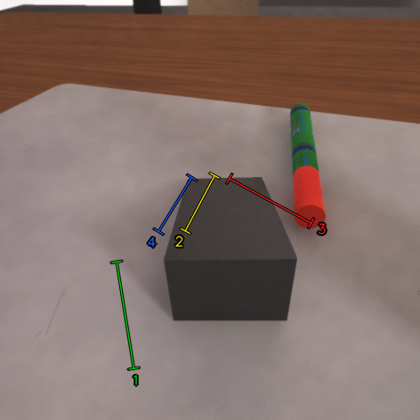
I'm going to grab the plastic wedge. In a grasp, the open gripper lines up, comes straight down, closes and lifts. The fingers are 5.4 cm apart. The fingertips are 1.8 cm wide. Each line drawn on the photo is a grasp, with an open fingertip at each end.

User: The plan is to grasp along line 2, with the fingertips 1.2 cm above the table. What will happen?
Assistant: A finger hits the plastic wedge on the way in.
